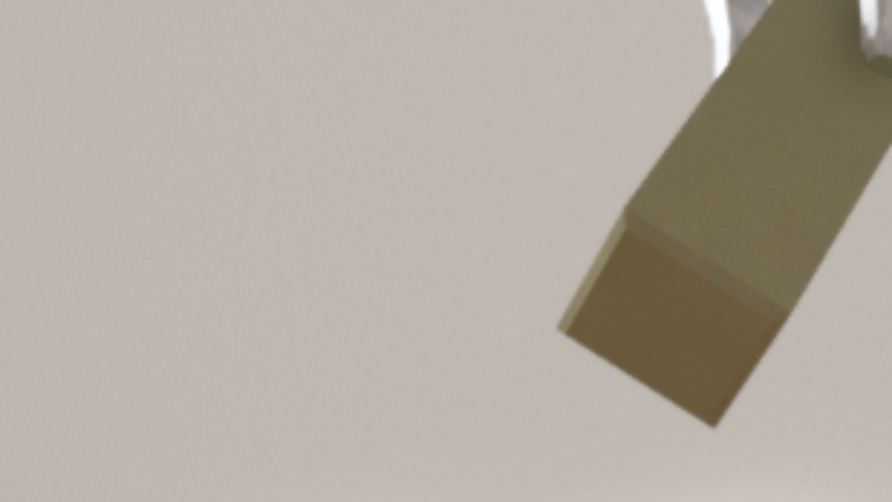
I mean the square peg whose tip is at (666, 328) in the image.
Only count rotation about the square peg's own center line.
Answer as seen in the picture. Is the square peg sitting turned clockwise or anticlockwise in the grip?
Anticlockwise
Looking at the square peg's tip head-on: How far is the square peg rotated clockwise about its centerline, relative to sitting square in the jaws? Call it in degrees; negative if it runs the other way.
-16
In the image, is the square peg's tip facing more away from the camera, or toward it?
Toward
